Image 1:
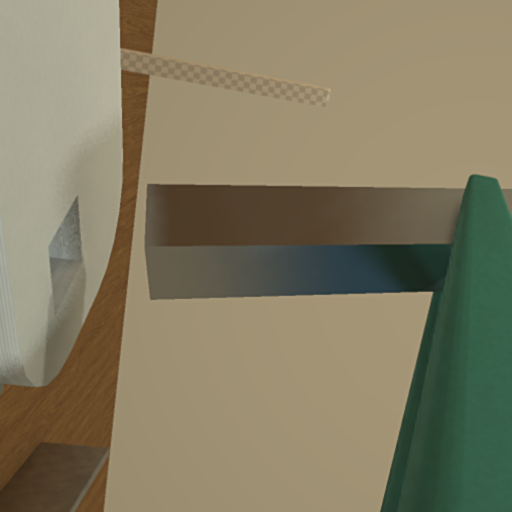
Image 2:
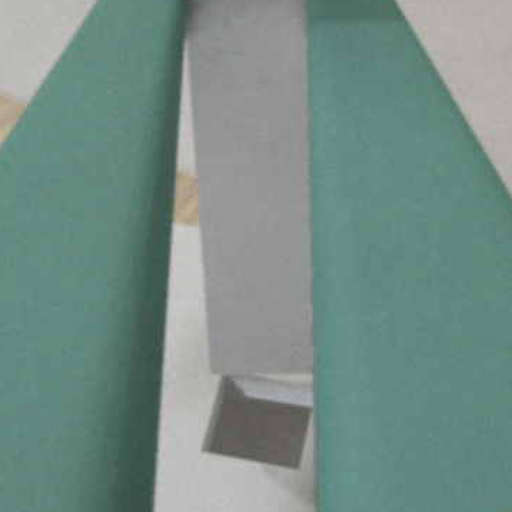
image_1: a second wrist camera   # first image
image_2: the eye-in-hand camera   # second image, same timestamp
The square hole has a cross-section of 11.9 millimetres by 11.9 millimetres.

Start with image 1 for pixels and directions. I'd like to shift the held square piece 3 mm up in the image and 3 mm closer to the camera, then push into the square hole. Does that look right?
Not yet. That move goes the wrong way. Tilt the held square piece's rear end 9.3° down in the image and 6.4° closer to the camera, pivoting on its leading end. Roll it 11.1° clockwise, as seen from its rear end. Move the held square piece 3 mm down in the image and 3 mm closer to the camera. Then push it straight in.
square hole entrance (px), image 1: [66, 254]
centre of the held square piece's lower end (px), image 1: [148, 242]
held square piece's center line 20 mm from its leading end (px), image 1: [292, 241]
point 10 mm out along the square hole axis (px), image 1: [144, 265]
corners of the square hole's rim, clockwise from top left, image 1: [77, 194], [82, 261], [54, 316], [48, 246]
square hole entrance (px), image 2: [259, 418]
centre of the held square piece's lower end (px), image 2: [261, 339]
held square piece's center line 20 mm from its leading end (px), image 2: [256, 203]
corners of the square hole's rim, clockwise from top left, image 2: [222, 369], [316, 385], [299, 470], [200, 451]
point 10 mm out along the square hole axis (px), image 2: [258, 369]
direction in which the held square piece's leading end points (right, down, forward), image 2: [0.05, 0.85, 0.52]
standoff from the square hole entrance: 10 mm
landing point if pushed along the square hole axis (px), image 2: [263, 386]
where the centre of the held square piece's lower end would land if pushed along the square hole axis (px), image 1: [76, 232]
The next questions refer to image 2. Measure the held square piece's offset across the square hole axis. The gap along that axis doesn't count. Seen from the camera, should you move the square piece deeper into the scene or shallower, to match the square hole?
Shallower
